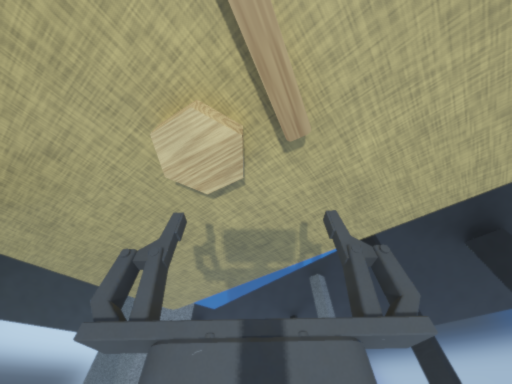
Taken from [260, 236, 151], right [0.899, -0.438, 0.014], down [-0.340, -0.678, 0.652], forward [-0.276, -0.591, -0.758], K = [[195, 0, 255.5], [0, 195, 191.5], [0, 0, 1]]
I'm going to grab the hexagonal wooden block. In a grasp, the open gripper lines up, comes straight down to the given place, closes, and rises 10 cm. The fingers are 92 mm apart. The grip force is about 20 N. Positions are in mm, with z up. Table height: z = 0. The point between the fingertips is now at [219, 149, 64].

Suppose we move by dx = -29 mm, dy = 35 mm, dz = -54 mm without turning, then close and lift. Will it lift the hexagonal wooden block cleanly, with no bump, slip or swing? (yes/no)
yes

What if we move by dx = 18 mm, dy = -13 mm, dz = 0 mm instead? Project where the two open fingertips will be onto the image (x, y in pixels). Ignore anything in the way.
[220, 220] and [355, 218]

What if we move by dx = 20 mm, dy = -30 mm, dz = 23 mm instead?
[232, 263] and [376, 260]
